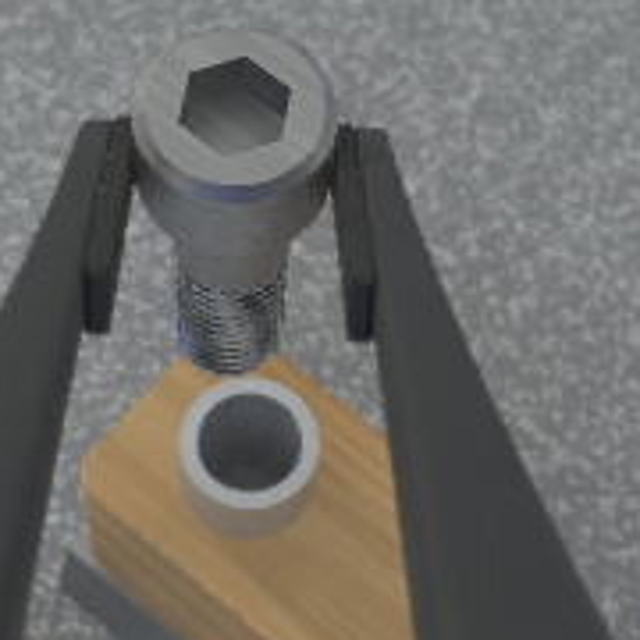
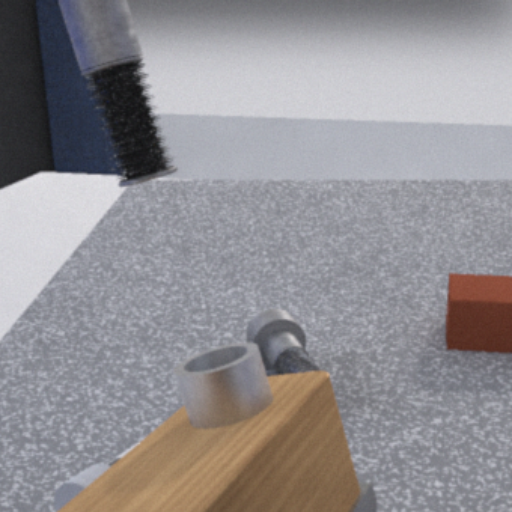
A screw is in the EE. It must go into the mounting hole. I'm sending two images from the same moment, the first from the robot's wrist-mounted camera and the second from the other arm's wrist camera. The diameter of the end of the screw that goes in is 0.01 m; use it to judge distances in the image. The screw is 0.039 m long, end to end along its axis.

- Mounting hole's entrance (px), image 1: (249,441)
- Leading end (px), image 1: (228,330)
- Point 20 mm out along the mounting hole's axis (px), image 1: (254,363)
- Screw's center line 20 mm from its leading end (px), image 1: (231,227)
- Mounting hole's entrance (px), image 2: (215,358)
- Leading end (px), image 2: (148,179)
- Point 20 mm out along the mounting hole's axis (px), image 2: (179,242)
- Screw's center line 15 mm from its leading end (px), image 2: (118,82)
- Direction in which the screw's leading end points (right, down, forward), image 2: [0.26, 0.92, 0.29]
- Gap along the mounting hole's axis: 30.6 mm
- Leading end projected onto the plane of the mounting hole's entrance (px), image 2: (204,358)
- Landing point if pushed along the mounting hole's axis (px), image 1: (224,454)

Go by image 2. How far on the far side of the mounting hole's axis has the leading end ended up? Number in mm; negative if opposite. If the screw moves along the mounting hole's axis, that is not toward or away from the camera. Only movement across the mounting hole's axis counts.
2.4

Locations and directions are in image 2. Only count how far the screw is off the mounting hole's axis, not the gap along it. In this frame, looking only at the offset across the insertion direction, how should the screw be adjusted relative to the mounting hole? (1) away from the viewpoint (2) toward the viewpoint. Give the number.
2

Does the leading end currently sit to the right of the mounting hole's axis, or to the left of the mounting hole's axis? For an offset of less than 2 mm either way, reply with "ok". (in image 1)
Left

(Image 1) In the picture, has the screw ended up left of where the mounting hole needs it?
Yes

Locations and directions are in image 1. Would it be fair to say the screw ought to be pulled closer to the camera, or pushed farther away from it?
pushed

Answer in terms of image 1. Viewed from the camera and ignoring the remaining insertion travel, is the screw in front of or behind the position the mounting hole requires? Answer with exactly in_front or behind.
in_front
